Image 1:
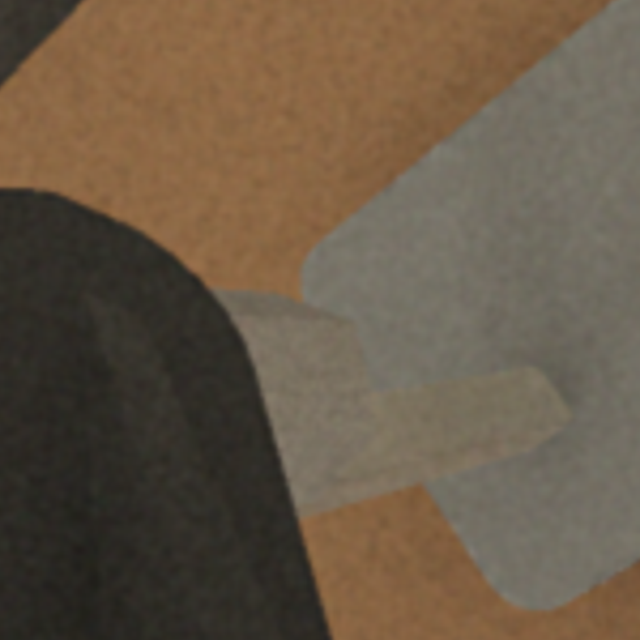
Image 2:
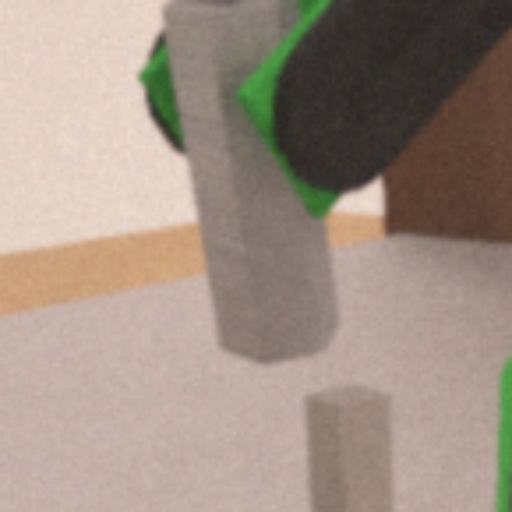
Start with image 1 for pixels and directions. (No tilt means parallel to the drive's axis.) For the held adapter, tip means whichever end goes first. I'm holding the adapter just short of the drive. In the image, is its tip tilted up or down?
Down
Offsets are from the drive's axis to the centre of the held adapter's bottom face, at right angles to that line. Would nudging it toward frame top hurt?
Yes
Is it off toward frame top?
Yes
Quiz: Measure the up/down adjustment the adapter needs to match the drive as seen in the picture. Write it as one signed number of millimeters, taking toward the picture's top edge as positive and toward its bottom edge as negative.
-4.3 mm
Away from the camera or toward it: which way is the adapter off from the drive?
toward
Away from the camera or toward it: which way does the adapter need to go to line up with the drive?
away
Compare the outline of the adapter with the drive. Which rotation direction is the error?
Counterclockwise
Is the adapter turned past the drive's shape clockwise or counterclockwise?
counterclockwise
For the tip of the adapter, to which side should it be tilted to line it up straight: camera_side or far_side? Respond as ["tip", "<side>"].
["tip", "far_side"]
